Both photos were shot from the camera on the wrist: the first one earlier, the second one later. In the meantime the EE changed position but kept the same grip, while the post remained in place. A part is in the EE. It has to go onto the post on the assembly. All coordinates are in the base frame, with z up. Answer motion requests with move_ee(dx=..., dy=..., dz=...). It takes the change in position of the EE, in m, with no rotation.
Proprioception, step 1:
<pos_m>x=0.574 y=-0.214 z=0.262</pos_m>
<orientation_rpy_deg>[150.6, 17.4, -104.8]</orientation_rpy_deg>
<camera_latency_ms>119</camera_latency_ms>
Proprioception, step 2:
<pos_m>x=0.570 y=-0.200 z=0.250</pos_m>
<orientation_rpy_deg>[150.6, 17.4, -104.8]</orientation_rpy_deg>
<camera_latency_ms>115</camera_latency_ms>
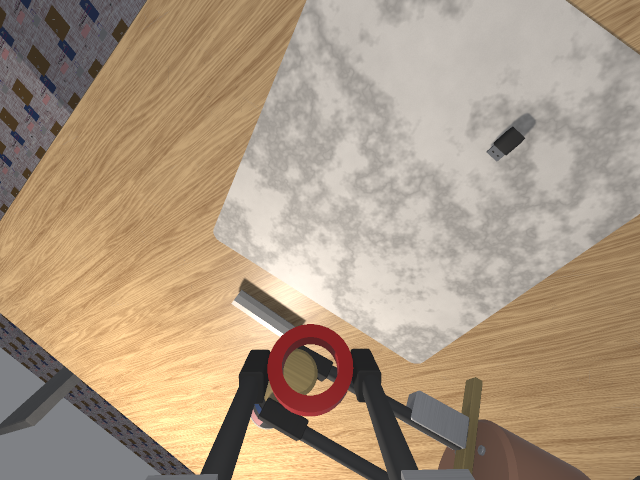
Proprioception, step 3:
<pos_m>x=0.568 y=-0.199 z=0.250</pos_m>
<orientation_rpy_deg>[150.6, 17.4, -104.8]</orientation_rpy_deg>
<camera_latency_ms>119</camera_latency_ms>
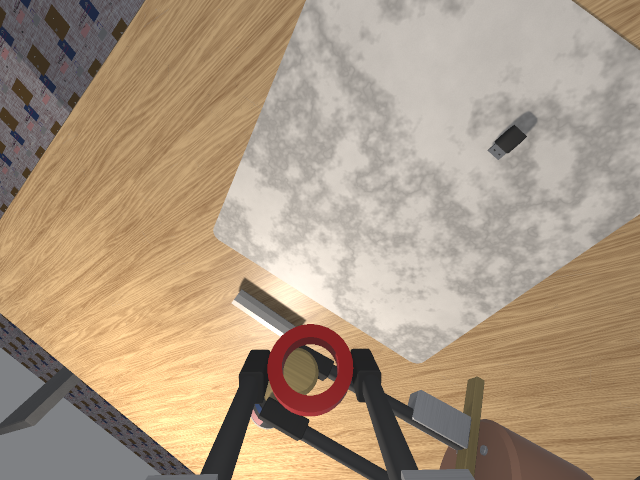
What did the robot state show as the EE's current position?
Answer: x=0.568 y=-0.199 z=0.250
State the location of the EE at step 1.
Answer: x=0.574 y=-0.214 z=0.262
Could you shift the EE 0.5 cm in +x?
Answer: move_ee(dx=0.005, dy=0.000, dz=0.000)
